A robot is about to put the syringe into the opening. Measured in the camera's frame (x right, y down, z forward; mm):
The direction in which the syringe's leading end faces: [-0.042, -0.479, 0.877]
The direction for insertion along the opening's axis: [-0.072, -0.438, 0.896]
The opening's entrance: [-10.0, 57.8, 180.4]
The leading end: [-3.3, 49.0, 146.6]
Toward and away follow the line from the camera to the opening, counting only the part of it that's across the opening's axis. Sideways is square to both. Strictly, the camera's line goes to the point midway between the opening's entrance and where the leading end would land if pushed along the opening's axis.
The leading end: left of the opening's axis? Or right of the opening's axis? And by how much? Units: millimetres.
5.1 mm right

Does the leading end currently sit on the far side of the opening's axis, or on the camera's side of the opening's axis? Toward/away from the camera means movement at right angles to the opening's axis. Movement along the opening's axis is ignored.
camera's side

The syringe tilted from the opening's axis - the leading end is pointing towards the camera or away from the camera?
towards
